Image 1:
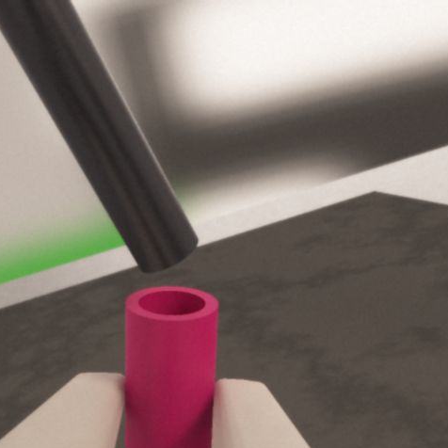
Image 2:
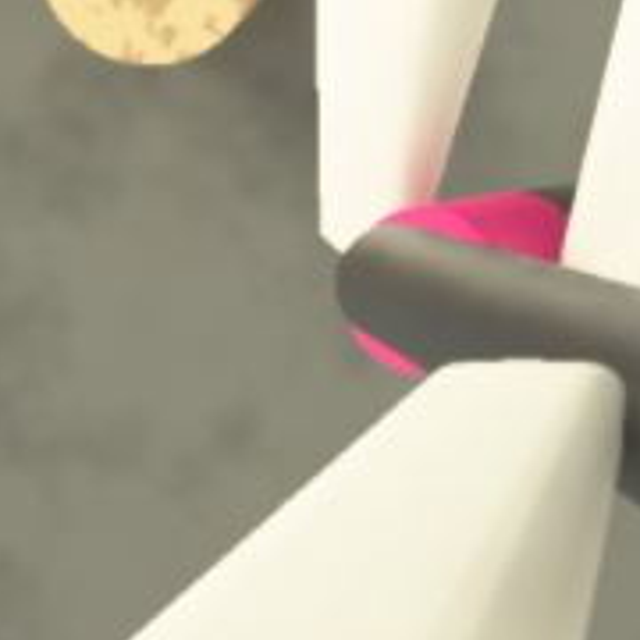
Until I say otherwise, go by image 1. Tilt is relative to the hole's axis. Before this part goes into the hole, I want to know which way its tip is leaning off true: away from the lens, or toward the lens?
Away from the lens
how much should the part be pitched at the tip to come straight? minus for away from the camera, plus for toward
+7°
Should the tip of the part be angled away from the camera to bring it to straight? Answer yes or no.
no
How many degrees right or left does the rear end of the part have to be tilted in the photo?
28° right.
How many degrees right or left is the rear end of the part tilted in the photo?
28° left.
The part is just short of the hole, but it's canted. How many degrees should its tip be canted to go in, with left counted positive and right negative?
+28°
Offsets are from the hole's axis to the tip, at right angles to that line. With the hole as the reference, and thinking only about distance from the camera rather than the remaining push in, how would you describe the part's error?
Closer to the camera than the target
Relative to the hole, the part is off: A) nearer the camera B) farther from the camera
A
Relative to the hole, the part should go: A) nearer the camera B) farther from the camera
B
